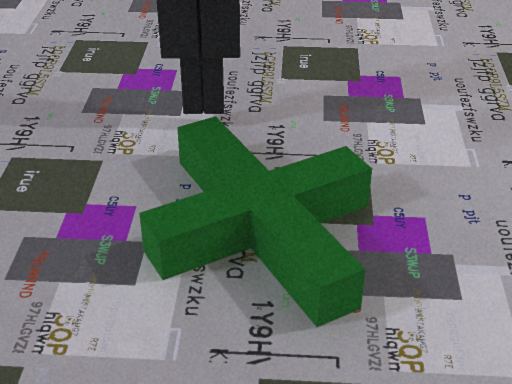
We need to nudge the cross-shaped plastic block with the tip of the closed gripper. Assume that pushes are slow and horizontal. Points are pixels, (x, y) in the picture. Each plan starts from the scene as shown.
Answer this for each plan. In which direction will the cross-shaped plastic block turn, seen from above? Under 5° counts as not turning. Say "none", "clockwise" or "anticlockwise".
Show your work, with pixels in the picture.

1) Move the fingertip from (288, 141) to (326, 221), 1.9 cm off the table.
Center of mass: (260, 209)
Looking along the push, its line passes 3.0 cm left of the center of mass.
Pushing on the left turns it clockwise.
Answer: clockwise

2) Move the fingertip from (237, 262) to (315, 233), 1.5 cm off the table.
Center of mass: (260, 209)
Looking along the push, its line passes 3.4 cm right of the center of mass.
Pushing on the right turns it counterclockwise.
Answer: anticlockwise

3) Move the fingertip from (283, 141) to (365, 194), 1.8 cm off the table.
Center of mass: (260, 209)
Looking along the push, its line passes 4.9 cm left of the center of mass.
Pushing on the left turns it clockwise.
Answer: clockwise

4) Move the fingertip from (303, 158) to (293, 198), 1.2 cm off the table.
Center of mass: (260, 209)
Looking along the push, its line passes 1.7 cm left of the center of mass.
Pushing on the left turns it clockwise.
Answer: clockwise

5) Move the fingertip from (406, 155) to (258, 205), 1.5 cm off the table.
Center of mass: (260, 209)
Looking along the push, its line passes 0.1 cm right of the center of mass.
That leaves almost no lever to turn it.
Answer: none

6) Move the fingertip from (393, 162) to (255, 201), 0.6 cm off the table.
Center of mass: (260, 209)
Looking along the push, its line passes 1.6 cm right of the center of mass.
Pushing on the right turns it counterclockwise.
Answer: anticlockwise

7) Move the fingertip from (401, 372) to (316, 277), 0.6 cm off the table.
Center of mass: (260, 209)
Looking along the push, its line passes 0.2 cm right of the center of mass.
That leaves almost no lever to turn it.
Answer: none

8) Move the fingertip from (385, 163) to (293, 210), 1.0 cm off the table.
Center of mass: (260, 209)
Looking along the push, its line passes 1.0 cm left of the center of mass.
Pushing on the left turns it clockwise.
Answer: clockwise
